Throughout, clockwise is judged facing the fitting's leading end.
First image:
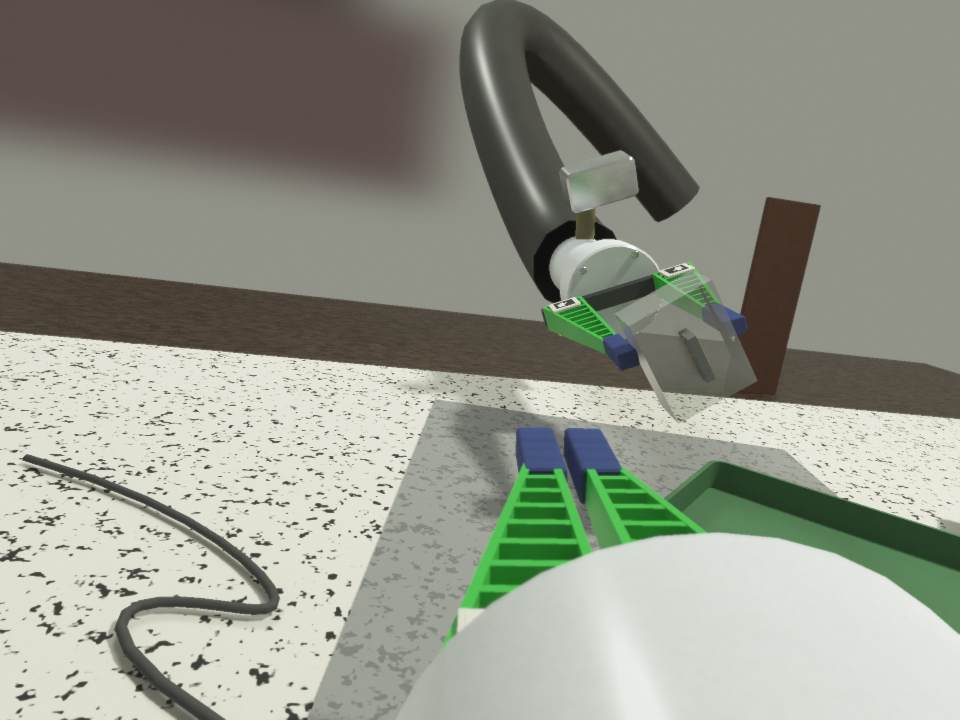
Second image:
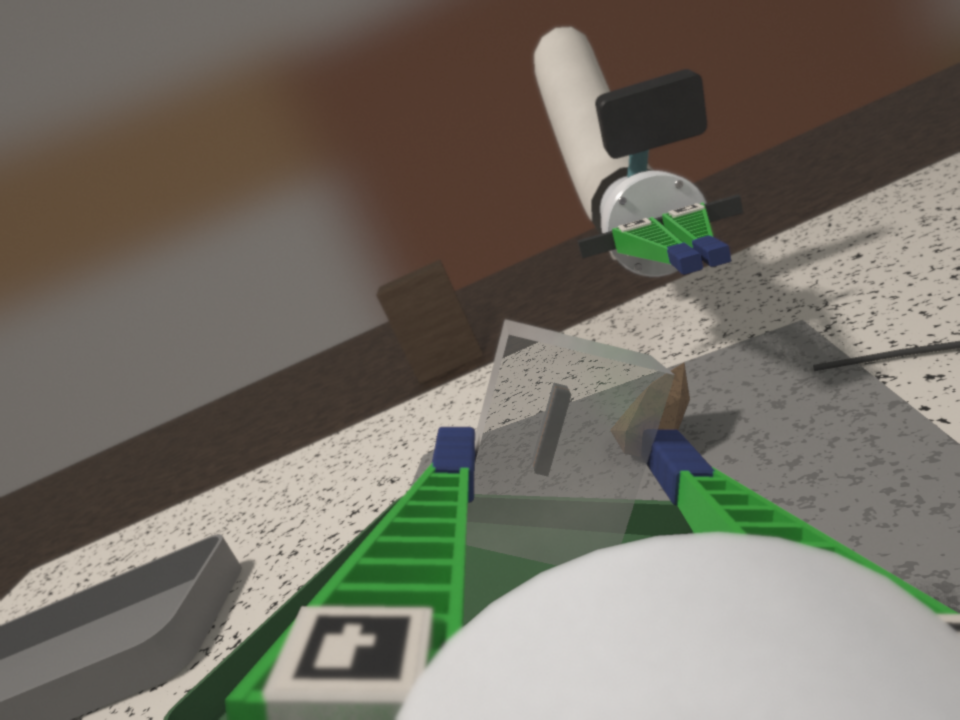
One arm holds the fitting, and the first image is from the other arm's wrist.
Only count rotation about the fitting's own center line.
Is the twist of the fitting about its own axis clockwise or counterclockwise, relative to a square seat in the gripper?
counterclockwise
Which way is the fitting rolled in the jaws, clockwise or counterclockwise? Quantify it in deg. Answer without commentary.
counterclockwise, 13°
